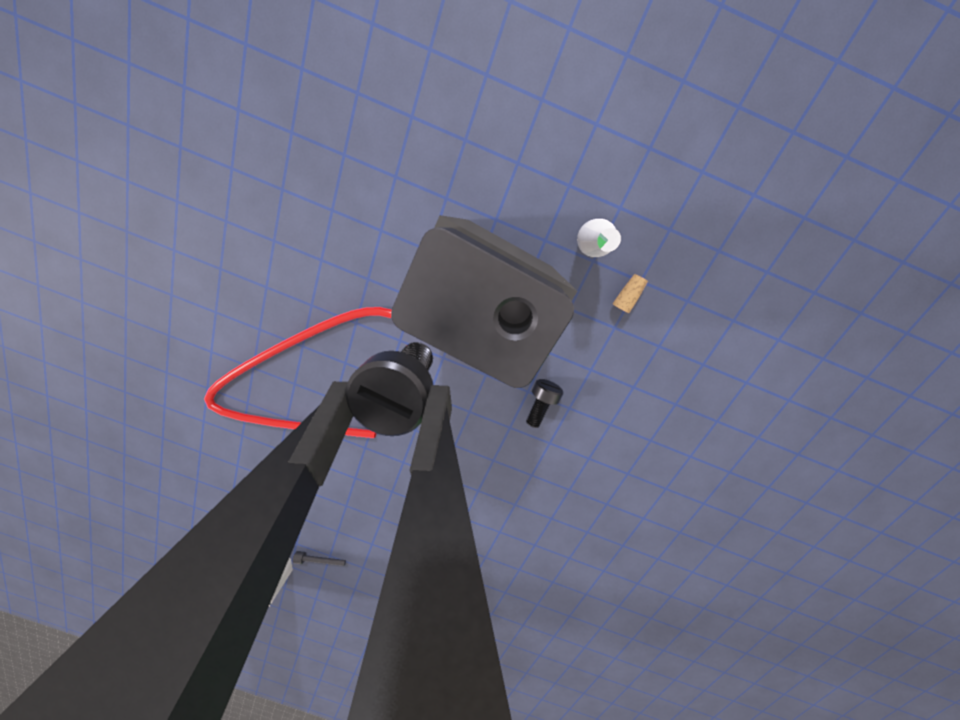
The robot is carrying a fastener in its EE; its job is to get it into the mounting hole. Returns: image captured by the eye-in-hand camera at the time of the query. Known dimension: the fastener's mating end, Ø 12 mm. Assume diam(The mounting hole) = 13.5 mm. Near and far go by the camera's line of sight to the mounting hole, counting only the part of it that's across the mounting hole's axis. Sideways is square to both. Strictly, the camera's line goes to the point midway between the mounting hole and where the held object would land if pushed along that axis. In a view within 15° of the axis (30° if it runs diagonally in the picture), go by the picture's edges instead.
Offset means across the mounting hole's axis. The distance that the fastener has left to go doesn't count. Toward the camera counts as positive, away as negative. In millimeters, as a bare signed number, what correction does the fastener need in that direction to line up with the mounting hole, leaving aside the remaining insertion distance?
23.0
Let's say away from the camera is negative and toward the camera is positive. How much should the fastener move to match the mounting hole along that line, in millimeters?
+23.0 mm
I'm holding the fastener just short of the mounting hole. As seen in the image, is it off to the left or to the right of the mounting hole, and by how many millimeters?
To the left, 28.6 mm
